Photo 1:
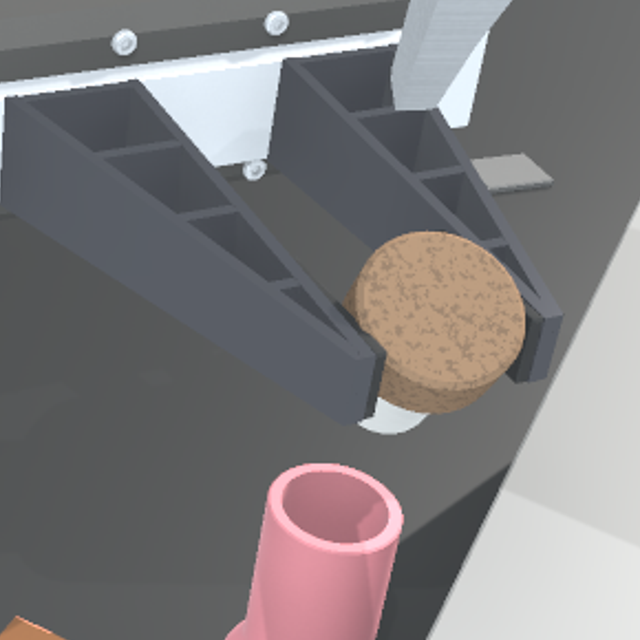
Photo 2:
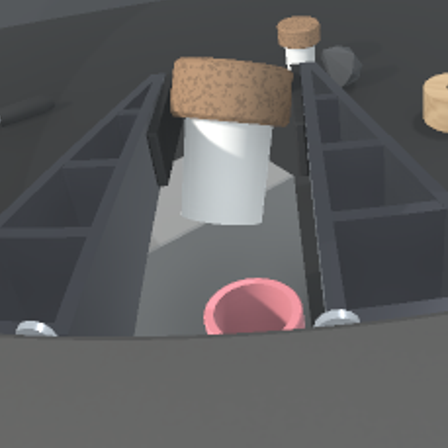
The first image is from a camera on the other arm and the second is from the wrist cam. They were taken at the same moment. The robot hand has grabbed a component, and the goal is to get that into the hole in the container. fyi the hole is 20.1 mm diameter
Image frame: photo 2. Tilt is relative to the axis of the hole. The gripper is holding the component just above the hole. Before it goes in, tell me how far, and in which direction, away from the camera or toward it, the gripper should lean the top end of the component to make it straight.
29 degrees, toward the camera

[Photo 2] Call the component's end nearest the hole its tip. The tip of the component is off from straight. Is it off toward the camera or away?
toward

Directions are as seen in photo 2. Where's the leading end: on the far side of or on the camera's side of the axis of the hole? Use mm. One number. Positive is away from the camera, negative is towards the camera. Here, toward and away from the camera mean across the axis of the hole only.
+2.5

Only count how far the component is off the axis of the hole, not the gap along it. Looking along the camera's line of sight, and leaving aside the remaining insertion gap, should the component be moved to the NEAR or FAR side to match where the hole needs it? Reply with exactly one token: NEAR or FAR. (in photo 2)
NEAR

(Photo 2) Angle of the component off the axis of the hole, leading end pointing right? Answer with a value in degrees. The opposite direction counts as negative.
-14

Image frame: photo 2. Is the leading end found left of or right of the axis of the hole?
left

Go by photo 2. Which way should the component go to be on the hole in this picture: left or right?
right
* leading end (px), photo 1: (382, 384)
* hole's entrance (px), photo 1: (335, 506)
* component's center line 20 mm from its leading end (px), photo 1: (415, 341)
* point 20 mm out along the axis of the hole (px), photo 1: (352, 422)
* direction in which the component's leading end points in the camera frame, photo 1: [-0.09, 0.46, 0.88]
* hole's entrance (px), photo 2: (252, 311)
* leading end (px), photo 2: (221, 218)
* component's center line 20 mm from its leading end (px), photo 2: (228, 131)
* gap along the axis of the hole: 29.3 mm
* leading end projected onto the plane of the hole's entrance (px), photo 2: (239, 306)
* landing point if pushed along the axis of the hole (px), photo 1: (355, 509)

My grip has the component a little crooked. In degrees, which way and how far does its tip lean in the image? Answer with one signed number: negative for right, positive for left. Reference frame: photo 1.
11°

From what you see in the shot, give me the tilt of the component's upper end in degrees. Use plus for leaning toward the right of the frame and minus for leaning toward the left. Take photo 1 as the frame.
11°
